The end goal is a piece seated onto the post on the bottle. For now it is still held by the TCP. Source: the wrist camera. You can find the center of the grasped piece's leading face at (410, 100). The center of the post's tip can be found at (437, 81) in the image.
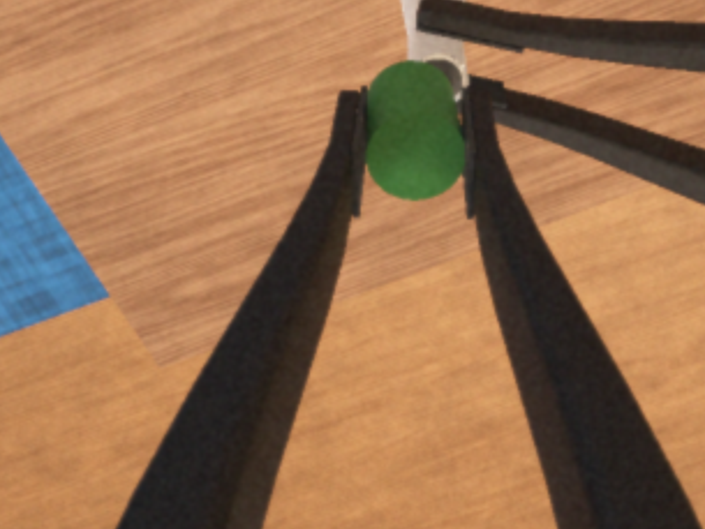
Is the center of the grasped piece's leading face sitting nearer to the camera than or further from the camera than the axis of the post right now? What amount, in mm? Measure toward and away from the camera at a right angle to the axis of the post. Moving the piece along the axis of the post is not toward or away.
Nearer, 0.3 mm
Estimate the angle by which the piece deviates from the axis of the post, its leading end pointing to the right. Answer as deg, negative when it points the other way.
-3.1
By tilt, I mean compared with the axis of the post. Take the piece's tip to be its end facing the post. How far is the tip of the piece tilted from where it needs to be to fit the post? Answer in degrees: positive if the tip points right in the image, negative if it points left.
-3.1°
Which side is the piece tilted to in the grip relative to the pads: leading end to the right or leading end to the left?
Left
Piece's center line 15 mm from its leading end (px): (414, 143)
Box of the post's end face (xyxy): [407, 53, 468, 108]
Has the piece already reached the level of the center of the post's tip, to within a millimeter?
No
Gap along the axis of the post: 8.0 mm
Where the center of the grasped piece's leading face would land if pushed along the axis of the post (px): (410, 80)
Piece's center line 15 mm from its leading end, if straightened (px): (409, 143)
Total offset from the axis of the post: 4.9 mm
